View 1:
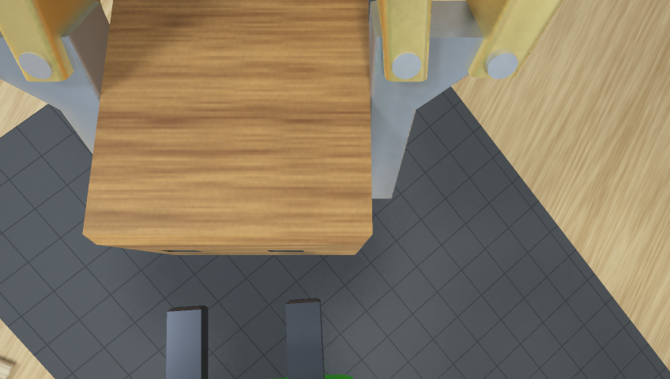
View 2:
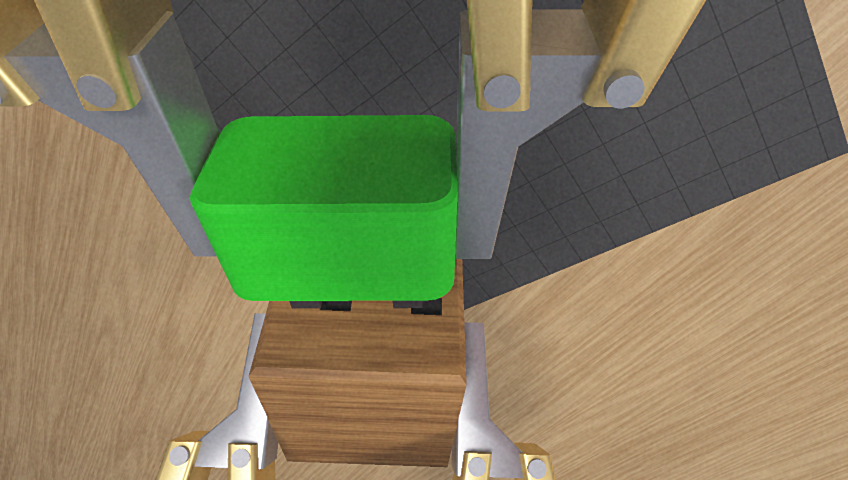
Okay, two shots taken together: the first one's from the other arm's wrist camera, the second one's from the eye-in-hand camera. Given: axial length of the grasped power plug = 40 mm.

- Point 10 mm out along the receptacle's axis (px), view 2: [380, 278]
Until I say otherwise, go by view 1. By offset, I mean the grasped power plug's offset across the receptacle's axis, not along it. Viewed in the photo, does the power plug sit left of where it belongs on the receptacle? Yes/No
No
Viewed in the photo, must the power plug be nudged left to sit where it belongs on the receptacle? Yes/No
Yes
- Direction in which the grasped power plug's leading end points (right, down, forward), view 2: [0.01, 0.68, 0.74]
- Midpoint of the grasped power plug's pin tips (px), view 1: [245, 303]
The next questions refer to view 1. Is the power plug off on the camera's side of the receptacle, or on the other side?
the camera's side
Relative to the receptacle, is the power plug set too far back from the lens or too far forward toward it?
Too far forward toward the lens, 8 mm.
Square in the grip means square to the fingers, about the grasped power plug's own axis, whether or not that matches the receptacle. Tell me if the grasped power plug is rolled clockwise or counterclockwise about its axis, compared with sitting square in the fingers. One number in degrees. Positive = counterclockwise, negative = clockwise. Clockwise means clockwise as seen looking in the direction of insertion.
1
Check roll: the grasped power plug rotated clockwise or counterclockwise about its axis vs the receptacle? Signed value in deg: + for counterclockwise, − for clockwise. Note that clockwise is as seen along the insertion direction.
1
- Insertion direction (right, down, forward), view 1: [0.00, -0.98, 0.20]
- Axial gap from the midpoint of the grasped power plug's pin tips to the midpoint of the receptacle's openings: 10 mm
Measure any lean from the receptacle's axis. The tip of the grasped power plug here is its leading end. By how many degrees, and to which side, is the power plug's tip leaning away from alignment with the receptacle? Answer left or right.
4 degrees, left
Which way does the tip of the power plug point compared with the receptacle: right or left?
Left
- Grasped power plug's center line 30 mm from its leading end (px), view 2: [338, 201]
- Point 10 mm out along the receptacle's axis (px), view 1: [232, 299]
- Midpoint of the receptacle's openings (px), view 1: [234, 251]
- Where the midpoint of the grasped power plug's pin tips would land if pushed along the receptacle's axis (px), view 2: [360, 327]
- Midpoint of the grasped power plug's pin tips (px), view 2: [358, 302]
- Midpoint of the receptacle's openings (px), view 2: [381, 303]
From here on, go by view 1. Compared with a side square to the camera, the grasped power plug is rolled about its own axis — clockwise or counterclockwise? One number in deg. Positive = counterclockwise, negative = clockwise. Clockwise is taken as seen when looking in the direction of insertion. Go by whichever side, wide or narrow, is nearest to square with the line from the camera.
13
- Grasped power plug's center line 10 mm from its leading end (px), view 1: [246, 358]
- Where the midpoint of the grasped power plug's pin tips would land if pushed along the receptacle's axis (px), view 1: [248, 249]
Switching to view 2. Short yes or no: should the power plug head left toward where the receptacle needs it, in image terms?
No
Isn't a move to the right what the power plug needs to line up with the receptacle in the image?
Yes
